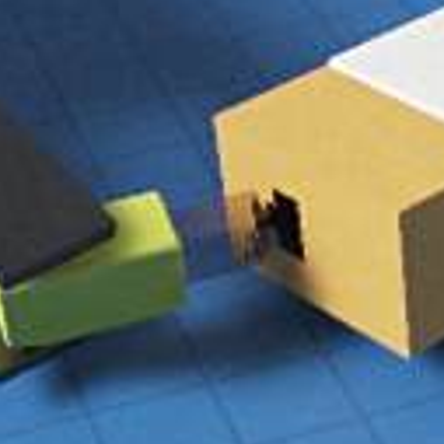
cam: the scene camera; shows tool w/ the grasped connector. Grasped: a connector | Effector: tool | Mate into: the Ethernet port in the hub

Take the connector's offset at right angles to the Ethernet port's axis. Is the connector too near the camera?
No
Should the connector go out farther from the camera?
No
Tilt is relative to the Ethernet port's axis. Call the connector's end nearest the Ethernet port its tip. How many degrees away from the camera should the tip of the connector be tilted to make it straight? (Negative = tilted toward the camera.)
18°
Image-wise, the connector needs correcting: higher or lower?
Lower
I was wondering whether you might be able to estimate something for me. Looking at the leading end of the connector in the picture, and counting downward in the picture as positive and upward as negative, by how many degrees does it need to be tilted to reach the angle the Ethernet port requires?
-12°
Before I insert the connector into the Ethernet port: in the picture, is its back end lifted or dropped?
Lifted
